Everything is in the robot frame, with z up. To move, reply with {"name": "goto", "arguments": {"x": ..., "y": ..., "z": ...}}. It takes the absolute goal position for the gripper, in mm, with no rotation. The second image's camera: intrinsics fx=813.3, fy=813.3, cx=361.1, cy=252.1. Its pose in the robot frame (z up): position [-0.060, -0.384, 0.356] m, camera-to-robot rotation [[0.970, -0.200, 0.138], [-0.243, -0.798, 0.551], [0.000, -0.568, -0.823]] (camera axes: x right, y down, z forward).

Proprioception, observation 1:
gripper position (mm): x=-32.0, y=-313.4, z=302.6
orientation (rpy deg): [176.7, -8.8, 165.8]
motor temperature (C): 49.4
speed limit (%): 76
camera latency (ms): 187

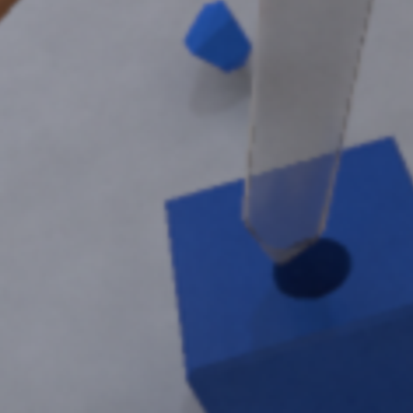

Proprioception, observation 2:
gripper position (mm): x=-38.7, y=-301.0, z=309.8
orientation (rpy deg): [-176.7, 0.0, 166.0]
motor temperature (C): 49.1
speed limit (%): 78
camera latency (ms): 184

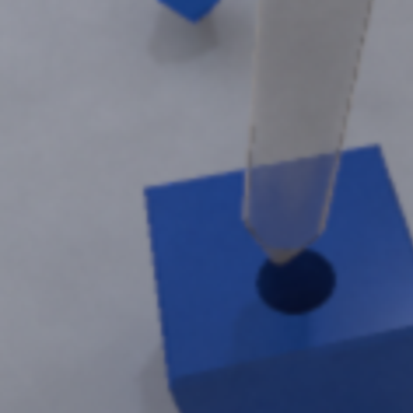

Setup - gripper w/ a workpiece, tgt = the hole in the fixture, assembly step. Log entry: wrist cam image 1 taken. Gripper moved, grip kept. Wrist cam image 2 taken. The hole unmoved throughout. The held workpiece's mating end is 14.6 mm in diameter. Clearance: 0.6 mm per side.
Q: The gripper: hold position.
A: {"name": "goto", "arguments": {"x": -38.7, "y": -301.0, "z": 309.8}}

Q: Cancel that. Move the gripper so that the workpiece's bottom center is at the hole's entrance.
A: {"name": "goto", "arguments": {"x": -36.1, "y": -301.4, "z": 300.7}}

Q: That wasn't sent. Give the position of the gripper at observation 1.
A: x=-32.0, y=-313.4, z=302.6

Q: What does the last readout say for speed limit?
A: 78%
